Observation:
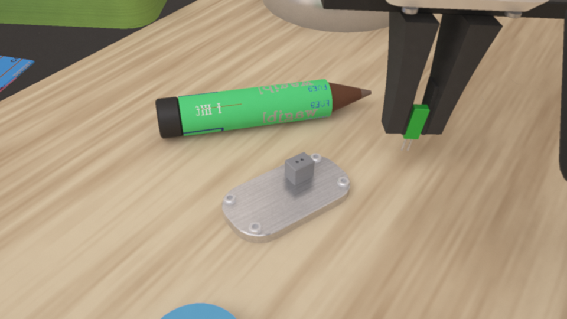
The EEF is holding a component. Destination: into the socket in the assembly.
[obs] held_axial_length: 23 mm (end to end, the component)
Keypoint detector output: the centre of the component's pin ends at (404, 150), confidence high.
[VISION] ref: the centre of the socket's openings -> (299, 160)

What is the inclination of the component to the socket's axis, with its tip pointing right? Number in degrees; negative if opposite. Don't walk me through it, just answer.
-6
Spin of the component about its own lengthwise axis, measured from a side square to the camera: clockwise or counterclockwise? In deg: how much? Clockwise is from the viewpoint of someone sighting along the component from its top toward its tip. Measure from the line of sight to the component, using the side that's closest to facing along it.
Hard to tell from this view: probably between 14° counterclockwise and 54° counterclockwise. A closer look or another angle would help.
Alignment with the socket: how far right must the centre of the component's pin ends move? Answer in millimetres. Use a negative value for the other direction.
-42
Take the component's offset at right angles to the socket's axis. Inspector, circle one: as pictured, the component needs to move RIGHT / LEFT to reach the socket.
Left
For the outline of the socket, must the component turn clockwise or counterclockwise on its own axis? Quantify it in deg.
Hard to tell from this view: somewhere between 24° counterclockwise and 65° counterclockwise. A closer look or another angle would help.
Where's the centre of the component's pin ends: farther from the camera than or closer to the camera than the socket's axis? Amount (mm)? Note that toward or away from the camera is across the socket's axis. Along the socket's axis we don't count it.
Farther, 14 mm
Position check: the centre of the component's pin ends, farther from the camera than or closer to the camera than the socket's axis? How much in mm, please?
Farther, 14 mm
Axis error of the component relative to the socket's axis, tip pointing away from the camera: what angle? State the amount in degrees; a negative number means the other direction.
1
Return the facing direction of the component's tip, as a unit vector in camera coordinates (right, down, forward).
[-0.11, 0.72, 0.69]
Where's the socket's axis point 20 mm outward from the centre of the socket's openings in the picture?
(301, 121)
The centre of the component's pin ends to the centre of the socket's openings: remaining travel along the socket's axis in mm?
1 mm
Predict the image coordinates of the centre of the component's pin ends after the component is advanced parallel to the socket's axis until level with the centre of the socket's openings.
(404, 152)
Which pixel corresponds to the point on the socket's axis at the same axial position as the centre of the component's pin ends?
(300, 158)
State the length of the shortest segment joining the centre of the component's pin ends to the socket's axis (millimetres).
44 mm
